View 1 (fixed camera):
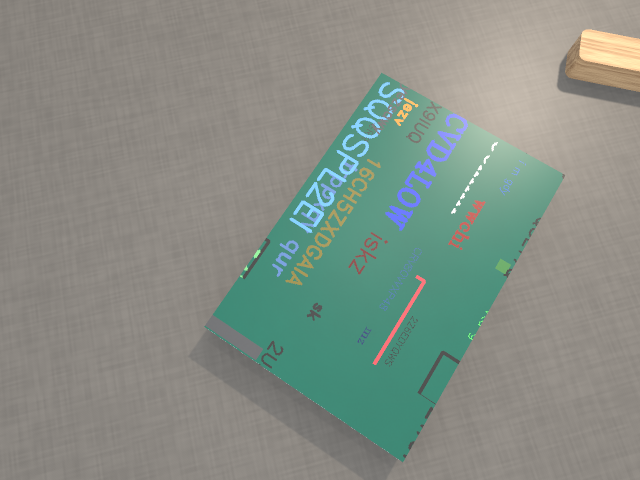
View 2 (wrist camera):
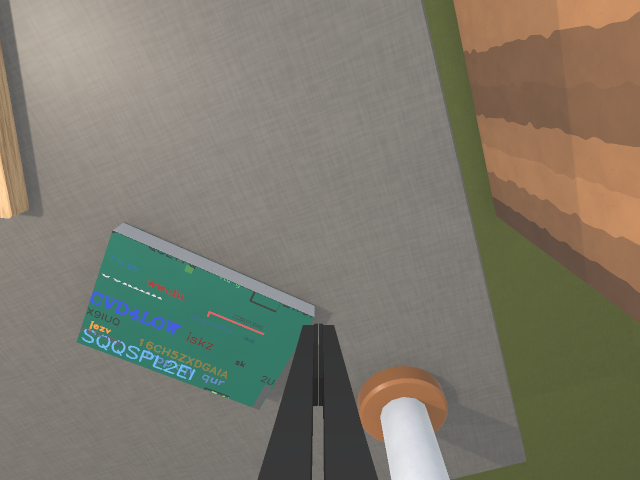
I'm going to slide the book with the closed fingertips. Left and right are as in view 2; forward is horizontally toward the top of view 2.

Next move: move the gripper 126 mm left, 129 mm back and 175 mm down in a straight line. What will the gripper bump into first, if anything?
Nothing
